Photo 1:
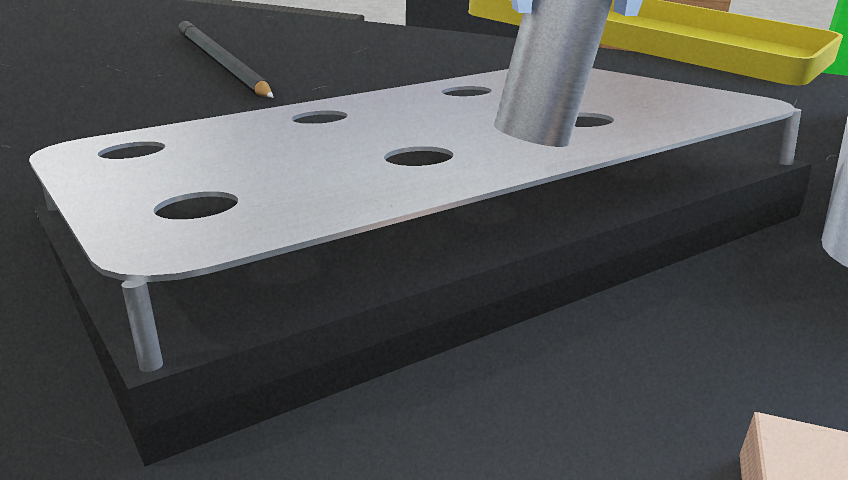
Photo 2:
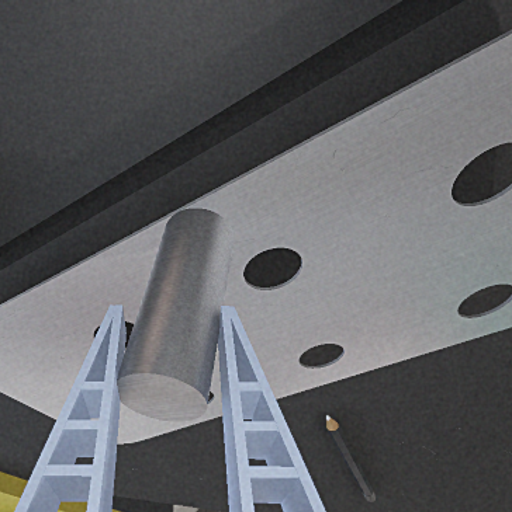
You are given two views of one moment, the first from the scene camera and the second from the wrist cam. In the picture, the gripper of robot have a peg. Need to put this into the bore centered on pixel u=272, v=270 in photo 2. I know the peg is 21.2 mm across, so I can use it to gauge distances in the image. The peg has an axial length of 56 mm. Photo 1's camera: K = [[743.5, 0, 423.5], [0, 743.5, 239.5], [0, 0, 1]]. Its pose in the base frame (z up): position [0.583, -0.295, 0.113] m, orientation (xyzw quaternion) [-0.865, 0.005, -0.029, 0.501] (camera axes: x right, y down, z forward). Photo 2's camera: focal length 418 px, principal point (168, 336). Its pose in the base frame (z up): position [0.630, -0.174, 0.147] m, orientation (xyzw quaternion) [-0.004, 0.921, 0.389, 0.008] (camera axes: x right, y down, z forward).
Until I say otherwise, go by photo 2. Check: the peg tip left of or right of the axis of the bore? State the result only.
left
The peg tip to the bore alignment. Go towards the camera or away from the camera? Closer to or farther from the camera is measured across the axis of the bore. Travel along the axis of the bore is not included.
away
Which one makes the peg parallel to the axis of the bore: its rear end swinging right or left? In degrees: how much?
right, 14.2°
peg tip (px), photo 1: (531, 134)
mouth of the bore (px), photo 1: (418, 155)
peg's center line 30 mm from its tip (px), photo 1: (562, 23)
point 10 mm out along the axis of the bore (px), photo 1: (417, 124)
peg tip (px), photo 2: (198, 237)
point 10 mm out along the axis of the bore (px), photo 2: (278, 289)
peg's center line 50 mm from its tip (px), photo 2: (165, 378)
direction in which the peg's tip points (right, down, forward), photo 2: [0.20, -0.79, 0.58]
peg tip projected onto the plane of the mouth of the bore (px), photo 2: (194, 212)
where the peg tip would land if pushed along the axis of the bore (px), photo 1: (530, 177)
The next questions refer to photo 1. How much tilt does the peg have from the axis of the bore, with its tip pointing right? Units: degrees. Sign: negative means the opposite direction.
-14.7
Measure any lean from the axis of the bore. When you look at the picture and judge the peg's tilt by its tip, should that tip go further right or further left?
The tip should go further right.
